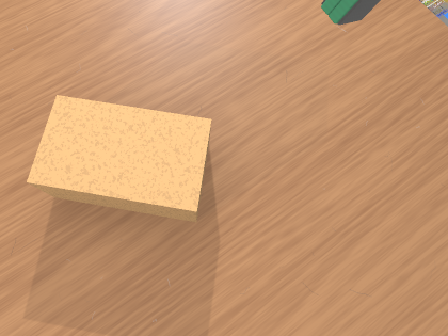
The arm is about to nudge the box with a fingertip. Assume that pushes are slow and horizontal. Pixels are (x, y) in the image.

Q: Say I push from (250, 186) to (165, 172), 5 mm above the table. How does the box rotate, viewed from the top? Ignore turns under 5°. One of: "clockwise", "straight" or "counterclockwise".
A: straight
